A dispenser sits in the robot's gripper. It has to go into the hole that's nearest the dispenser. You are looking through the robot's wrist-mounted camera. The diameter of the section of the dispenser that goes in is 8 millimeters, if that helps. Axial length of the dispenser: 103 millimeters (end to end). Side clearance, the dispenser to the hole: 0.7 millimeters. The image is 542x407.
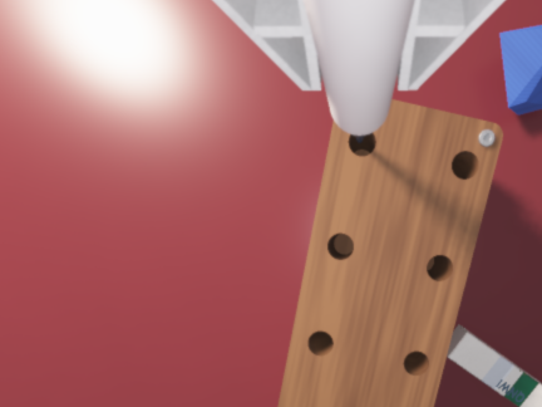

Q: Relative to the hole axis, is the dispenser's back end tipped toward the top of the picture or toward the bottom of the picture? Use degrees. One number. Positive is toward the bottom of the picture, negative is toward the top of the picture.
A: 0
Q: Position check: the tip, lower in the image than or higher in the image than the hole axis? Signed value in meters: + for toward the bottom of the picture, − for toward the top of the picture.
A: 0.0002
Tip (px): [359, 140]
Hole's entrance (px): [362, 142]
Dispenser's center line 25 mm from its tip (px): [359, 118]
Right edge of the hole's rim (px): [376, 142]
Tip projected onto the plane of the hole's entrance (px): [359, 142]
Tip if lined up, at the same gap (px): [362, 139]
